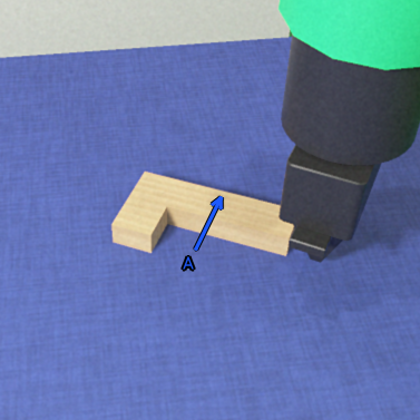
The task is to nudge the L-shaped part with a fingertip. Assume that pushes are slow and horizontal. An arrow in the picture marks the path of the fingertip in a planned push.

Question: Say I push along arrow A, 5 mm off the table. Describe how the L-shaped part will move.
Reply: It slides, and turns counterclockwise by about 30° (seen from above).

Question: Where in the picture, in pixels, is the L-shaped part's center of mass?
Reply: [198, 214]

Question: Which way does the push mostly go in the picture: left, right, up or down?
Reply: up

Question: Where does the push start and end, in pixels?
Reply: From [195, 249] to [220, 198]
